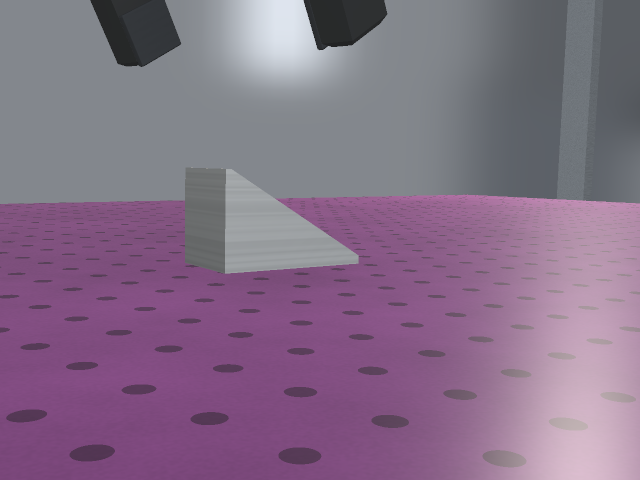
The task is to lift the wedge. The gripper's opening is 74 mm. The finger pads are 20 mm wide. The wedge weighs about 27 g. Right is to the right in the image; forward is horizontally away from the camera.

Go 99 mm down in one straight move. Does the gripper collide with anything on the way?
Yes
